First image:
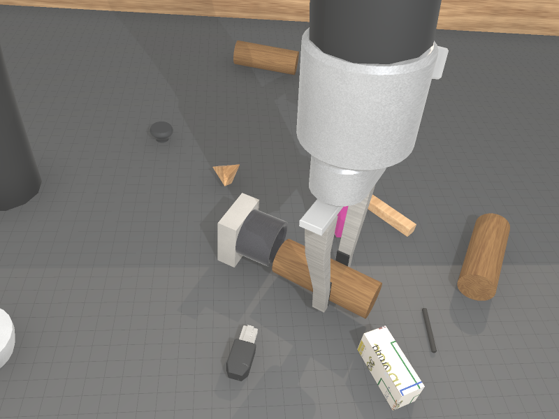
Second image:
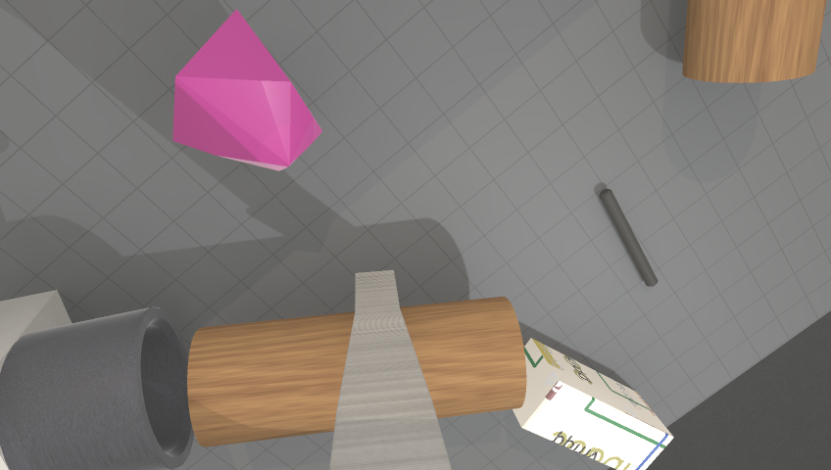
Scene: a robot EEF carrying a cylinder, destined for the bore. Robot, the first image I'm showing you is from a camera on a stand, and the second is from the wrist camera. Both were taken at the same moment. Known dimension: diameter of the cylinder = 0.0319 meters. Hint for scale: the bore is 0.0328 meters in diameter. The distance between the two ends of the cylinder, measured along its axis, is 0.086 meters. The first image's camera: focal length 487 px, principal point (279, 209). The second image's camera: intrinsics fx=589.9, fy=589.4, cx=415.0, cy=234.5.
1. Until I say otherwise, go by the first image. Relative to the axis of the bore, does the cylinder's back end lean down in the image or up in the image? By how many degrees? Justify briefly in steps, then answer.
Tip at (281, 255)
50 mm back along its center line: (333, 281)
If it were straight, that would be at (335, 278)
The difference has a component of 3.0 px down in the image
At about 1.2 px/mm, that's 3.0 / 1.2 = 2.5 mm
Its back end leans asin(2.5 / 50) = 3° that way, so its tip points up in the image
Answer: 3° down
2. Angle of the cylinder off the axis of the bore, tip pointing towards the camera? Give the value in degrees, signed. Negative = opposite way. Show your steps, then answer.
If it were straight, the cylinder would be seen about 78° from end-on
It's seen about 73° from end-on
Its back end leans 78 - 73 = 5° towards the camera, so its tip points away from the camera
Answer: -5
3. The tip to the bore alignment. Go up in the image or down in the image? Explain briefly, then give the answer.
Tip at (281, 255), bore at (278, 244)
Gap along the axis ≈ 6.8 mm
Pushed straight in, it lands at (274, 252)
Its miss has a component of 8.8 px down in the image
Scale that way ≈ 1.16 px/mm
Offset = 8.8 / 1.16 = 7.6 mm
Answer: Up
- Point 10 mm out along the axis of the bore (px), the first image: (288, 248)
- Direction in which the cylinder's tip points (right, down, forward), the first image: [-0.86, -0.39, 0.34]
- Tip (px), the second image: (204, 386)
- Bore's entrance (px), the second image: (169, 385)
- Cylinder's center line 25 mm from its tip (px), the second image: (296, 375)
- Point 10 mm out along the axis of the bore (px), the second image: (207, 377)
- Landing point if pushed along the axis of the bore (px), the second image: (179, 391)
